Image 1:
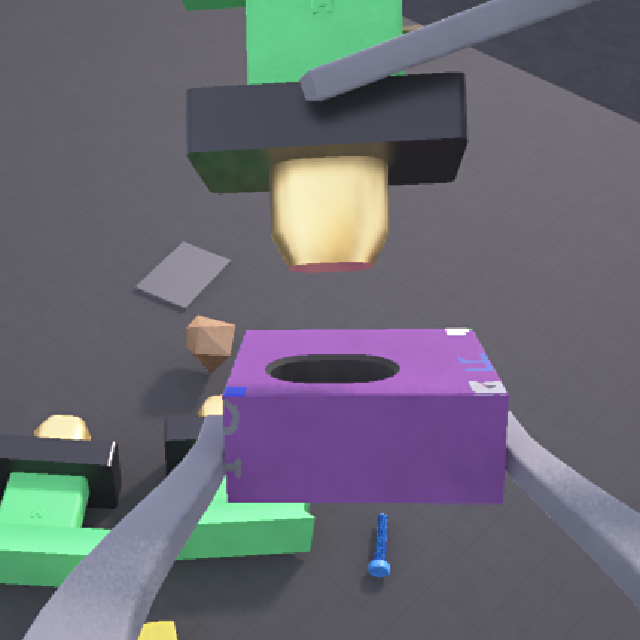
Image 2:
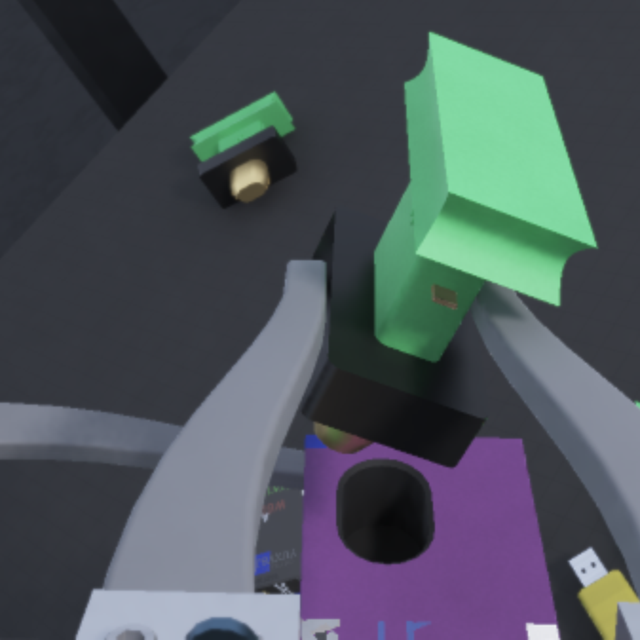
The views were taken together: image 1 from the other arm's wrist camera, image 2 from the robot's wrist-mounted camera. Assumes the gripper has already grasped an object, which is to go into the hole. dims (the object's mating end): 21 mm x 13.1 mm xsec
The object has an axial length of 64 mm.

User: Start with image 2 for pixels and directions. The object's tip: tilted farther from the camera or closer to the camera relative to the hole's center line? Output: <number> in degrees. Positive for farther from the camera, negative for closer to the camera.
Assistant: -2
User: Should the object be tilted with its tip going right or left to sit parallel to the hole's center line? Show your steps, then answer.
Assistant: Tip at [339, 423]
50 mm back along its center line: [462, 198]
If it were straight, that would be at [342, 181]
The difference has a component of 120.6 px right
At about 6.51 px/mm, that's 120.6 / 6.51 = 18.5 mm
Its back end leans asin(18.5 / 50) = 22° that way, so its tip points left
Answer: right
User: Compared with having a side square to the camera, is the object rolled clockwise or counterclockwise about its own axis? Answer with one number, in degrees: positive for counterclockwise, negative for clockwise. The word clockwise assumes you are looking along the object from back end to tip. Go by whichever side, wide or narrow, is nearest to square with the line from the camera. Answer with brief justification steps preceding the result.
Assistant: Across its tip, its midline runs from [314, 414] to [363, 431]
Square to the camera, that would run from [316, 409] to [362, 436]
So it's rolled about 17° counterclockwise
Answer: 17
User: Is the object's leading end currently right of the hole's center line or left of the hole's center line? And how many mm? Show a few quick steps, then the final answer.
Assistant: Tip at [339, 423], hole at [384, 508]
Gap along the axis ≈ 21.3 mm
Pushed straight in, it lands at [337, 507]
Its miss has a component of 47.2 px left
Scale that way ≈ 5.38 px/mm
Offset = 47.2 / 5.38 = 8.8 mm
Answer: left, 8.8 mm
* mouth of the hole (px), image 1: [332, 367]
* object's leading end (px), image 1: [331, 267]
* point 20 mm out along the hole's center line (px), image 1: [331, 265]
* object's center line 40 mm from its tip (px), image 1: [325, 46]
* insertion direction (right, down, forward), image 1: [0.02, 0.95, 0.30]
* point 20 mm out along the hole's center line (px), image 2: [388, 429]
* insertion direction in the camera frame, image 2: [0.01, 0.85, 0.53]
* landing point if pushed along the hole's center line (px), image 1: [332, 382]
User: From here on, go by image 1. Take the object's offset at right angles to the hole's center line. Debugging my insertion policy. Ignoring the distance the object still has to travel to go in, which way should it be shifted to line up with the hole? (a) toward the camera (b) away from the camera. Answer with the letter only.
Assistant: b
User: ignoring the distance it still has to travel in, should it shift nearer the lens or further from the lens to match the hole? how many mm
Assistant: further from the lens, 8.8 mm
